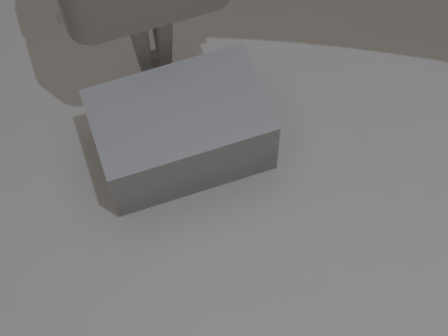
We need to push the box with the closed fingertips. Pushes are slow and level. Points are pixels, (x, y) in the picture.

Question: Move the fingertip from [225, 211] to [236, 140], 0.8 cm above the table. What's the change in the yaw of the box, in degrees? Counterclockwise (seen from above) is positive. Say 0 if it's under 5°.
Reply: 27
